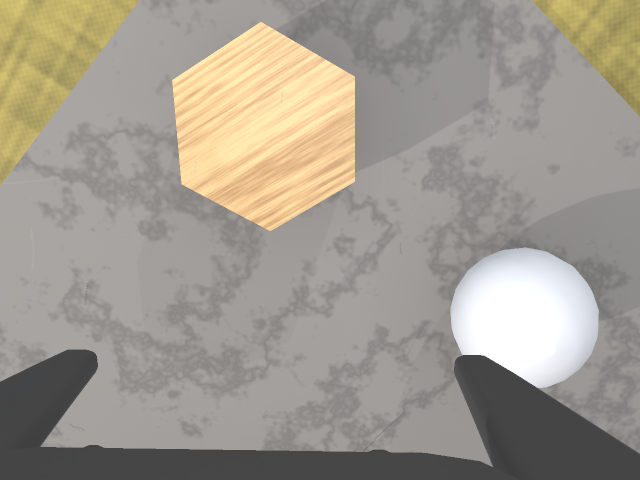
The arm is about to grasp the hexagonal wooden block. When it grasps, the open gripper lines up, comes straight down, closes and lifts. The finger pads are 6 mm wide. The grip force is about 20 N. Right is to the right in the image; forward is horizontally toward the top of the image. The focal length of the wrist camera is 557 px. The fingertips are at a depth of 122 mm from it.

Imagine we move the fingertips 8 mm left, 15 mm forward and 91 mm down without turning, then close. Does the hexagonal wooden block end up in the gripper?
No

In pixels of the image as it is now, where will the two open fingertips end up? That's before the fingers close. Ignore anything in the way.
[169, 202] and [381, 205]

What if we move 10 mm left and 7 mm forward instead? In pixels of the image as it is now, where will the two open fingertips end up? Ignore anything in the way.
[48, 331] and [411, 336]

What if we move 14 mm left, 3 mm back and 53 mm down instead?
[121, 284] and [371, 288]

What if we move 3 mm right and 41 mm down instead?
[161, 291] and [431, 295]

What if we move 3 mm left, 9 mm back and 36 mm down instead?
[140, 327] and [414, 331]

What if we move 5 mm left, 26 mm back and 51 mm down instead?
[153, 355] and [398, 359]
